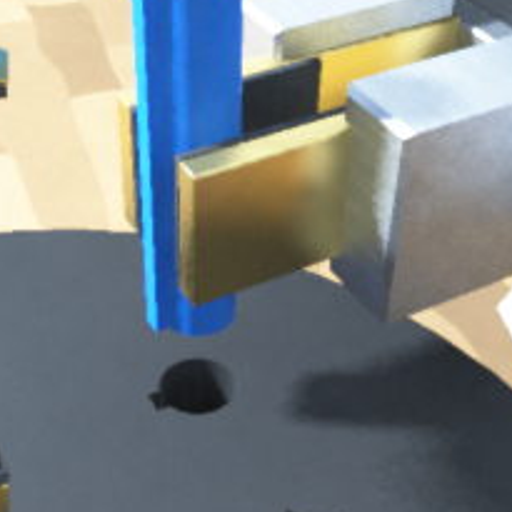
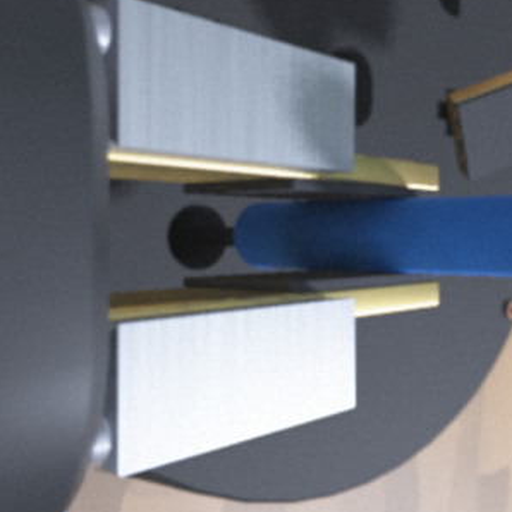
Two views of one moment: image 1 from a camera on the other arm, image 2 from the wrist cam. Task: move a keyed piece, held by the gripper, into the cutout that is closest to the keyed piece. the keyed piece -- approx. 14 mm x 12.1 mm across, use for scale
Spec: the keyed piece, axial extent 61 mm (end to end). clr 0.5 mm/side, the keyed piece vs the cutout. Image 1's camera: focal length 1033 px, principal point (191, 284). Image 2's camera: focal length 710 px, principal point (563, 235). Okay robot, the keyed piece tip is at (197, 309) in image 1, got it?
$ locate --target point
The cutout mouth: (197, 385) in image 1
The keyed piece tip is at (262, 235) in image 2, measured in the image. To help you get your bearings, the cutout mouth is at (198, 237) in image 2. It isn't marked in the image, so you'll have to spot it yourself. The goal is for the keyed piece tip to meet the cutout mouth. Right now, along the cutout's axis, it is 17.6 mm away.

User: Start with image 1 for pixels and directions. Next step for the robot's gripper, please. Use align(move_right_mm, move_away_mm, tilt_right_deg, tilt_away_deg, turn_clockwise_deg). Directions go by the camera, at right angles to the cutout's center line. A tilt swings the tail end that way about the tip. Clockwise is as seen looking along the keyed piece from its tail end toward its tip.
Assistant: align(-0.2, 0.3, 0, 0, 0)
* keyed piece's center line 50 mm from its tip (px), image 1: (195, 15)
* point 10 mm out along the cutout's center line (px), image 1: (197, 343)
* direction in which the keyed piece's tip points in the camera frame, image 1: [0.01, 0.76, 0.65]
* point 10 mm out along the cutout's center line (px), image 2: (233, 237)
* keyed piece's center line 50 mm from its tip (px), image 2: (493, 235)
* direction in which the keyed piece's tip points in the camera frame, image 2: [-0.89, 0.00, 0.45]
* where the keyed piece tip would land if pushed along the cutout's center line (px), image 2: (198, 235)
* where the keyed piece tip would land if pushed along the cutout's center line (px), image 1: (198, 387)
